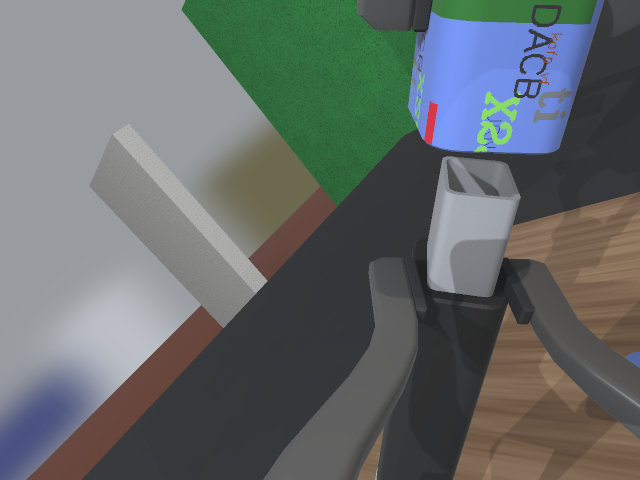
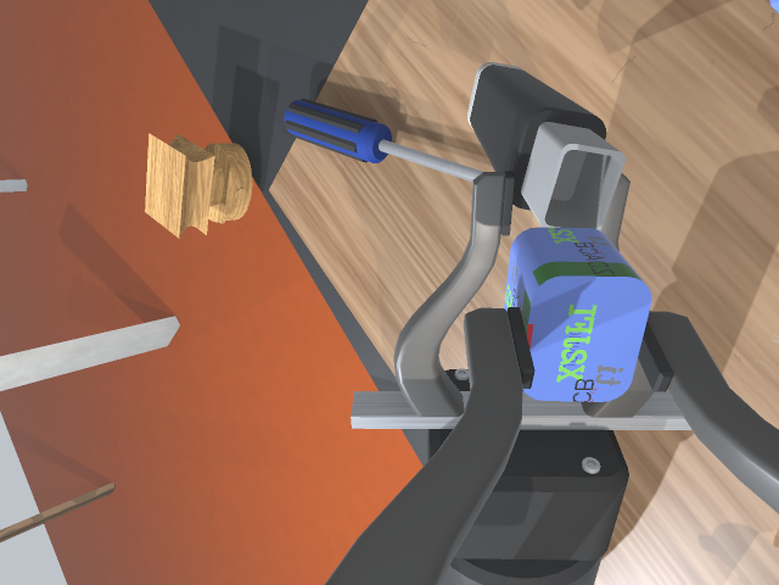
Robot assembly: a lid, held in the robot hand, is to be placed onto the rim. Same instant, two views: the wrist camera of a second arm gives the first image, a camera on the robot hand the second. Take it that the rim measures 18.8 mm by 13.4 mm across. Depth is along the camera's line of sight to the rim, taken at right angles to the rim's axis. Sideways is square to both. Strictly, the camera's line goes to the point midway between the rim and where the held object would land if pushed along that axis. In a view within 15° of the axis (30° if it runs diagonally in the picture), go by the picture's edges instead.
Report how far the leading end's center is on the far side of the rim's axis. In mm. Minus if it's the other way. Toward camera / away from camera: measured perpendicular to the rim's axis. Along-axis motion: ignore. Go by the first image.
-15.8

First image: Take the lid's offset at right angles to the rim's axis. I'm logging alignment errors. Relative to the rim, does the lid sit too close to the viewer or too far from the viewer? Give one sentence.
It sits too close to the viewer.

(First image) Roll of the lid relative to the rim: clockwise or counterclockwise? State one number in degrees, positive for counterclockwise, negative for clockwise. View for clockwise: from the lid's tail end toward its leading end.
9

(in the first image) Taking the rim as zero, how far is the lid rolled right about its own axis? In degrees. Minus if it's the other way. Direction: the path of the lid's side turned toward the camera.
9
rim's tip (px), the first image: [478, 176]
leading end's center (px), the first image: [475, 125]
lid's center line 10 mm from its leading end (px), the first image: [489, 56]
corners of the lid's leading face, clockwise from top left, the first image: [404, 101], [512, 104], [570, 156], [427, 151]
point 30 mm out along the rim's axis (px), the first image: [517, 5]
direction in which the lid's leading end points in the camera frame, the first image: [-0.02, 0.85, 0.53]
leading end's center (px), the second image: [554, 284]
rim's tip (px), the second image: [581, 192]
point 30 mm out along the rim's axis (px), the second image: [633, 249]
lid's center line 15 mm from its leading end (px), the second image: [573, 323]
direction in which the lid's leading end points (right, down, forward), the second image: [0.03, -0.46, 0.89]
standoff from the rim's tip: 14.6 mm
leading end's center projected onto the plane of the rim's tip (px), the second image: [538, 254]
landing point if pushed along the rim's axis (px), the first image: [457, 209]
